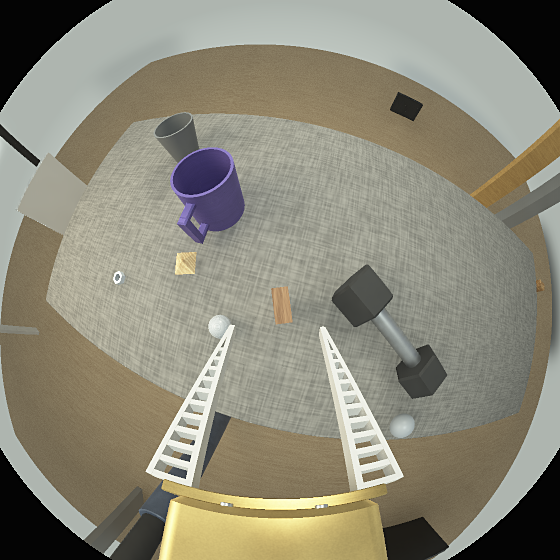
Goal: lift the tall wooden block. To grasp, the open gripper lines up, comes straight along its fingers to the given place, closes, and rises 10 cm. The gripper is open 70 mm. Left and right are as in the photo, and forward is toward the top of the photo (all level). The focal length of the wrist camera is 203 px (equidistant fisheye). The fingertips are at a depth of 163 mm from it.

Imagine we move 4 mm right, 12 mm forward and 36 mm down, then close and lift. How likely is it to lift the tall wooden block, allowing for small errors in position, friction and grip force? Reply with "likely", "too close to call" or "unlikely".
likely

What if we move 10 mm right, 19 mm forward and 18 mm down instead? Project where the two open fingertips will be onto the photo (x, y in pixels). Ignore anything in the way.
(250, 307) and (326, 308)

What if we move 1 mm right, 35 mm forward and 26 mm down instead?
(242, 291) and (313, 292)
